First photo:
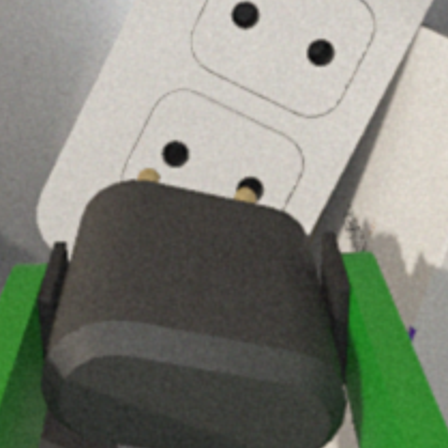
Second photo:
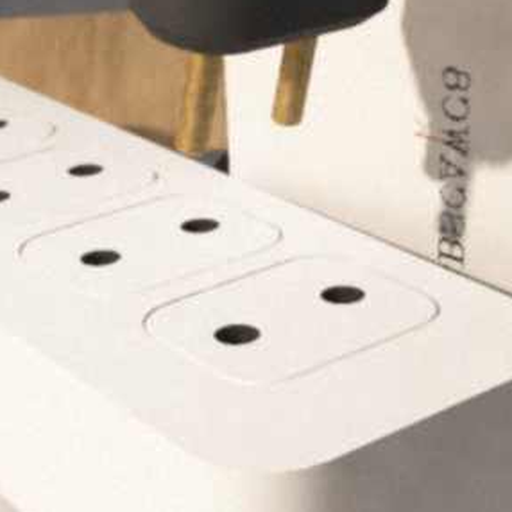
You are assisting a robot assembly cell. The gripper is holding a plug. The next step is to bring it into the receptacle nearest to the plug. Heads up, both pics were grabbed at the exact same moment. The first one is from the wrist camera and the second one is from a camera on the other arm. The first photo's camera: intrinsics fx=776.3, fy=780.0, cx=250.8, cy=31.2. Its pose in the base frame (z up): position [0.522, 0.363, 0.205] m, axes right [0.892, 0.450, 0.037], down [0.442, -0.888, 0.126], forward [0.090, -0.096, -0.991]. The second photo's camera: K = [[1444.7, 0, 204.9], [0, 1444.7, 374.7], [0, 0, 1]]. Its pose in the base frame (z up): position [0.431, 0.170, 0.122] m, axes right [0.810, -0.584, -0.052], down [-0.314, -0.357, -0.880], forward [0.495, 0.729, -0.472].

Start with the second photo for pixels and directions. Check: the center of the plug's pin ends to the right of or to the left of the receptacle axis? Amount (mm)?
Left, 6.1 mm
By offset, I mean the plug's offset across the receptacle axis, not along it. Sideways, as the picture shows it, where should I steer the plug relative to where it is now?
Further right
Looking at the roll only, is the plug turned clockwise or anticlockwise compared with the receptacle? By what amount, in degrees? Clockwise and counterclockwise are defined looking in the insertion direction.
Anticlockwise, 11°
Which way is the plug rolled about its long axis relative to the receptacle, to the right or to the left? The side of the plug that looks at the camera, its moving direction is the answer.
Right
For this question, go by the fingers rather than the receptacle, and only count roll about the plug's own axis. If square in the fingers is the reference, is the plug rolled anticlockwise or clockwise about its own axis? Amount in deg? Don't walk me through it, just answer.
Clockwise, 16°
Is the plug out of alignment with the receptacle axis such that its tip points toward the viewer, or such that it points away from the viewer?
Away
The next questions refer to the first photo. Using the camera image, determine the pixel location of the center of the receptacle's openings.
[213, 172]
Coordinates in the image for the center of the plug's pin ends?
[197, 186]
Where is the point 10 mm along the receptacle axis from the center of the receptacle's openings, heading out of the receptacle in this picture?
[212, 186]
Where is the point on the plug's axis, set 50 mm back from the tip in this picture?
[197, 381]
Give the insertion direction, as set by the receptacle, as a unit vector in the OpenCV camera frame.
[-0.04, -0.13, 0.99]
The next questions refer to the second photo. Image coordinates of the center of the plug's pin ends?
[239, 136]
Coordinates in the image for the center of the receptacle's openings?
[291, 314]
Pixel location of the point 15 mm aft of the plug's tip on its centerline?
[258, 26]
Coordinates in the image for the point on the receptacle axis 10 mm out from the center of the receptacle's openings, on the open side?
[289, 248]
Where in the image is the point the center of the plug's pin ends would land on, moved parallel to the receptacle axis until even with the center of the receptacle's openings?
[247, 316]
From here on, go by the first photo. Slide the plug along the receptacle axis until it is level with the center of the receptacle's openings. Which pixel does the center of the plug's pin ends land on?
[200, 149]
